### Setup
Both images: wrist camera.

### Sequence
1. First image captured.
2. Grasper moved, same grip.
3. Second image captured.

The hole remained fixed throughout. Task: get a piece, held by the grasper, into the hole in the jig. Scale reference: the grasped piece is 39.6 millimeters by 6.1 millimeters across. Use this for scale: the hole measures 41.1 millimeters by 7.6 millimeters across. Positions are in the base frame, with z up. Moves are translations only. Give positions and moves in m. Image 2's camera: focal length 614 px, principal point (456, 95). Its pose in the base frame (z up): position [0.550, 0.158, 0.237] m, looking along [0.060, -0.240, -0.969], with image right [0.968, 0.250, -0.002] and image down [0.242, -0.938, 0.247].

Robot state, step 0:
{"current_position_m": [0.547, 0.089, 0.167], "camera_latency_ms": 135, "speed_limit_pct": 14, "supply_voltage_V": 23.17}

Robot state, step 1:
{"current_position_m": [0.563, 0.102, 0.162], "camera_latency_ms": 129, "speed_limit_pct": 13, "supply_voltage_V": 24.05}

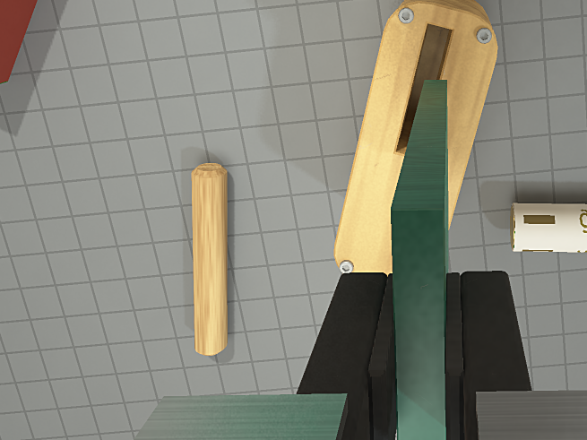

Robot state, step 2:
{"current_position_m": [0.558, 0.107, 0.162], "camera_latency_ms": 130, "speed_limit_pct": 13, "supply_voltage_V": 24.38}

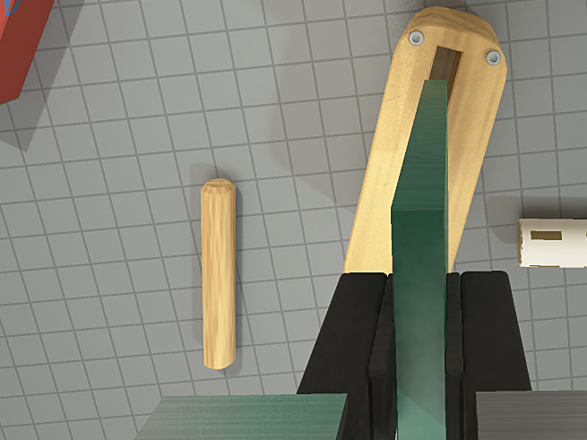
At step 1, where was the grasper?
[0.563, 0.102, 0.162]

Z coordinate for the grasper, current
0.162

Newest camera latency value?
130 ms
